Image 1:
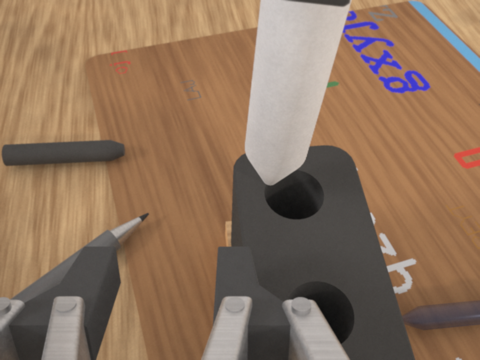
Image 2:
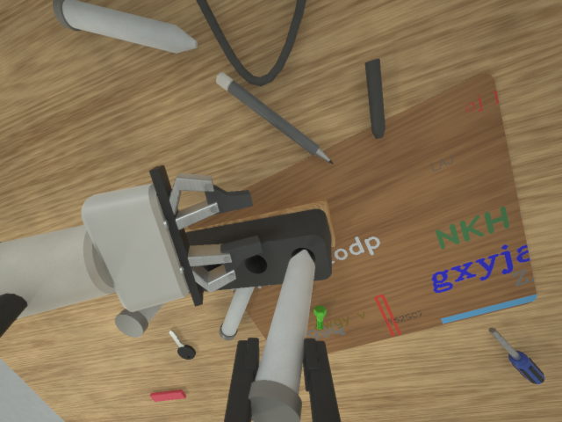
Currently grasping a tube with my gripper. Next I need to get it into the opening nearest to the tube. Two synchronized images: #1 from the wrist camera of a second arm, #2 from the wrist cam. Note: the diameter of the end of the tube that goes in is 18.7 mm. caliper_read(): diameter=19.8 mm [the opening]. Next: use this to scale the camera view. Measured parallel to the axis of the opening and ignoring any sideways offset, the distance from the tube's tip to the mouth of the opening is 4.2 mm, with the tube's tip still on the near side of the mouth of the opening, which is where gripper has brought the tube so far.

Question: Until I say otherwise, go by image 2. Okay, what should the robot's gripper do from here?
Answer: Move the tube 8.7 mm away from the camera. Then push it straight in.
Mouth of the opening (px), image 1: (294, 193)
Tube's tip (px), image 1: (269, 179)
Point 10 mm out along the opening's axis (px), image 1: (298, 176)
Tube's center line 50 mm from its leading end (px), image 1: (292, 66)
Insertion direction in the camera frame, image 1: [-0.03, 0.57, 0.82]
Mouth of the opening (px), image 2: (303, 258)
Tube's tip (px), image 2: (304, 252)
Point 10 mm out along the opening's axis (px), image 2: (301, 265)
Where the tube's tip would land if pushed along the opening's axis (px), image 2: (305, 249)
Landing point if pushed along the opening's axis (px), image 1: (268, 186)
